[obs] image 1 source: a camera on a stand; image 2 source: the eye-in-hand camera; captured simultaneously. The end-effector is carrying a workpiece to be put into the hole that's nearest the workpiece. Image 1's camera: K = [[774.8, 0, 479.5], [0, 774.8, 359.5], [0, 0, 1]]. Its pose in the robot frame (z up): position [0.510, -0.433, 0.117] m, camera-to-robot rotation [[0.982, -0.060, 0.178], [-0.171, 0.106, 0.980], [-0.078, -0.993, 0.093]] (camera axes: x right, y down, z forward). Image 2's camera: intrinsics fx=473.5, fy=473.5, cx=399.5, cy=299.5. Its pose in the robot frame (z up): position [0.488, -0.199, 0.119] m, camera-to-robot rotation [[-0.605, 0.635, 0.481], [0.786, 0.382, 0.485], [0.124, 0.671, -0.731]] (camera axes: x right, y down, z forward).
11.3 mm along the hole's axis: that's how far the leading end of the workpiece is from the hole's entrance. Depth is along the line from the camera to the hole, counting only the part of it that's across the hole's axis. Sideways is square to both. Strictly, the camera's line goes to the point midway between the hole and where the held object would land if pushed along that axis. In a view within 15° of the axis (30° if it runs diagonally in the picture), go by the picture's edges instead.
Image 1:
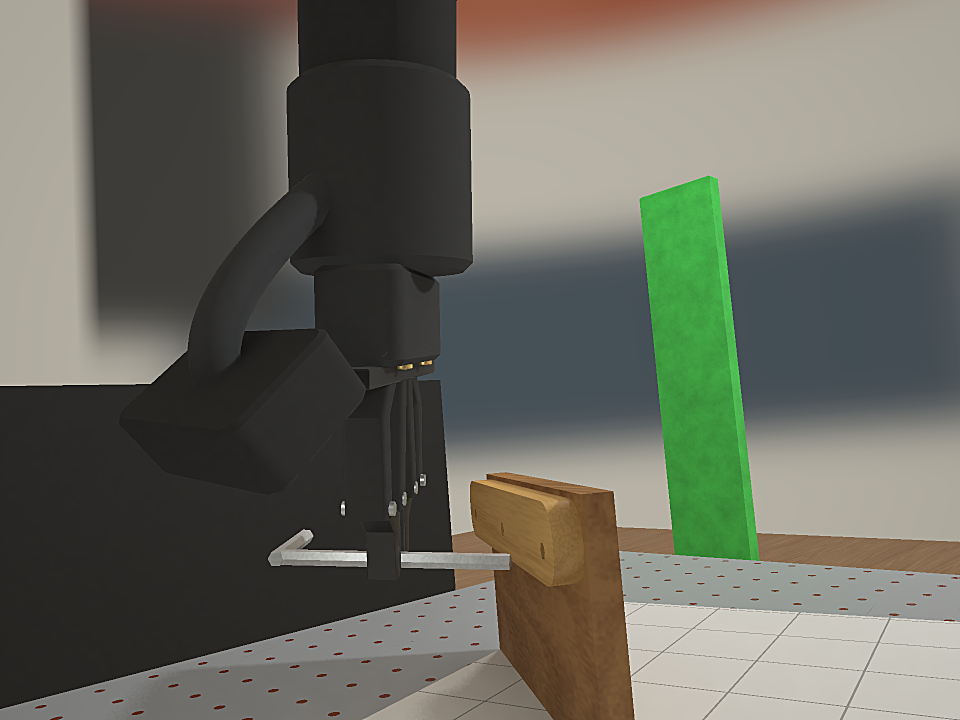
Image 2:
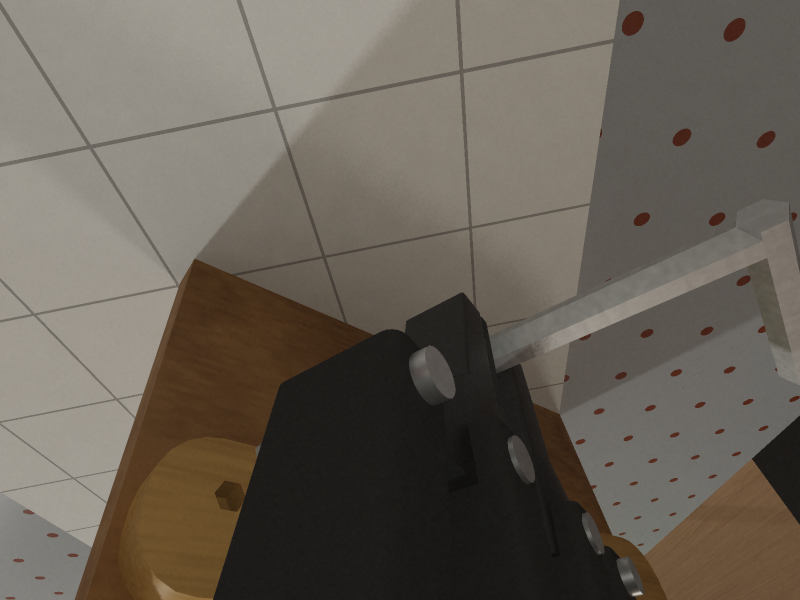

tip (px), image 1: (510, 561)
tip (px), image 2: (265, 456)
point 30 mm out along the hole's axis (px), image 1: (457, 560)
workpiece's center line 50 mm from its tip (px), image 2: (509, 347)
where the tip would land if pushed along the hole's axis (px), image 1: (542, 558)
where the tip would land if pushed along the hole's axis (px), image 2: (238, 483)
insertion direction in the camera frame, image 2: [-0.61, 0.63, 0.48]
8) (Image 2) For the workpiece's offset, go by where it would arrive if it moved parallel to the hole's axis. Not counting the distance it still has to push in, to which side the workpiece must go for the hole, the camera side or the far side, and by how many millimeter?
To the camera side, 3 mm.
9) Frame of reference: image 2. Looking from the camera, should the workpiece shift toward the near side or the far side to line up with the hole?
Near side
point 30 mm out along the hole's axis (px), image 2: (311, 414)
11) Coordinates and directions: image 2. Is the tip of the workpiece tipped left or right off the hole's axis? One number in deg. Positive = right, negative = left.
-16.5
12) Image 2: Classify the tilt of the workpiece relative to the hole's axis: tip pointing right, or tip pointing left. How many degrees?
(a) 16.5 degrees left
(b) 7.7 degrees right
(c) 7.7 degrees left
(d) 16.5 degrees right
a
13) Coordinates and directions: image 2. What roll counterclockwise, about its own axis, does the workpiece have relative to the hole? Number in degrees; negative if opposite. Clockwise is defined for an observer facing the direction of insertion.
-7.4
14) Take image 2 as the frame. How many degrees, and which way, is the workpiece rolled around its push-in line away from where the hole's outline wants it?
7.4° clockwise.
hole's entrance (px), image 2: (230, 496)
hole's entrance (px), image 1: (542, 550)
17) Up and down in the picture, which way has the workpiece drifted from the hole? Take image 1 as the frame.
Down
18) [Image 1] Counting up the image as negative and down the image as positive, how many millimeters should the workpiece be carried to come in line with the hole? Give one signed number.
-3 mm
